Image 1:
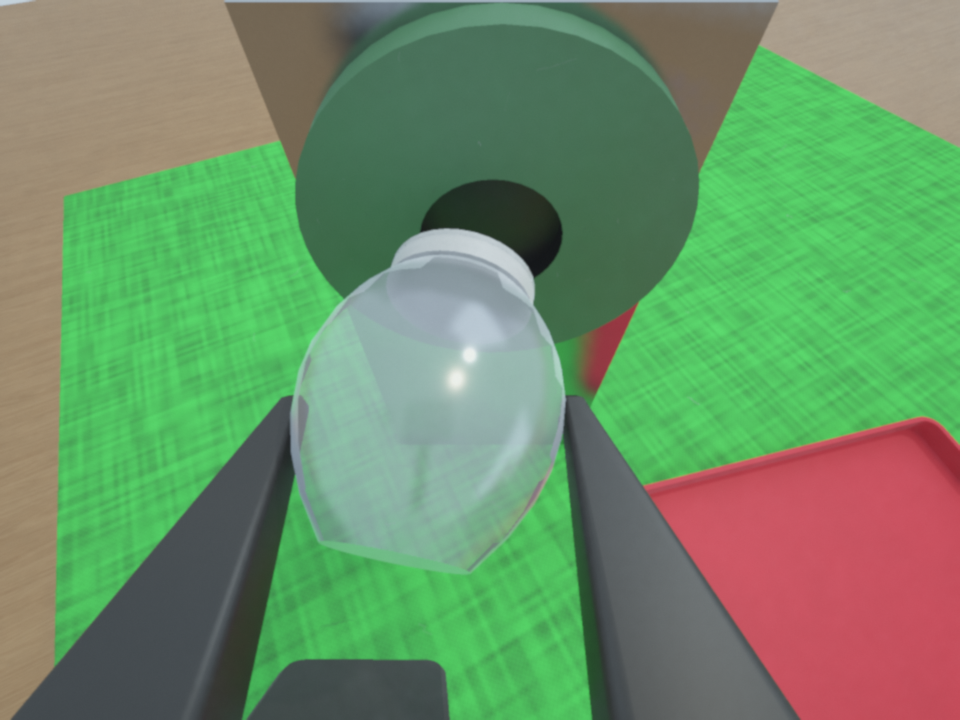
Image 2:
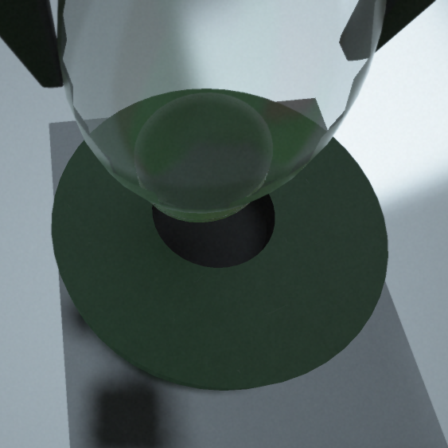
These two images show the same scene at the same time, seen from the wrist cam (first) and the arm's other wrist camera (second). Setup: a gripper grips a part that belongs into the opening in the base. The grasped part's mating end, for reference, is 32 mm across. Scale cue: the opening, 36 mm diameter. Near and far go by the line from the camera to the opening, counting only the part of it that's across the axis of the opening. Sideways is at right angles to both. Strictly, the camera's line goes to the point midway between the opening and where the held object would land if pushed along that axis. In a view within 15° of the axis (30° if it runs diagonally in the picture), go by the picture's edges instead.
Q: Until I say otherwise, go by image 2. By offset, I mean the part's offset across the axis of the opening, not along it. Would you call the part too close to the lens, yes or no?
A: No
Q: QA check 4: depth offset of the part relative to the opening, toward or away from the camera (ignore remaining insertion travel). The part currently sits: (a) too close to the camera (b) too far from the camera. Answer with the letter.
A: b
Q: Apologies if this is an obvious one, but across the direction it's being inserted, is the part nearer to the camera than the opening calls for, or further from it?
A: further
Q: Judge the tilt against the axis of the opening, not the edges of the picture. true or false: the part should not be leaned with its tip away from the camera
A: true
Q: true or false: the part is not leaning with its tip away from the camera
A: false
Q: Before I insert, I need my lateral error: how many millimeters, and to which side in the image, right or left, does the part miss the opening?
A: 7.0 mm, left
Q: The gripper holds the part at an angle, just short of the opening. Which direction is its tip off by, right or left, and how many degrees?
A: Right, 7 degrees
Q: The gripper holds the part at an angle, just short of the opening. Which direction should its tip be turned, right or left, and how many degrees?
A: Left, 7 degrees
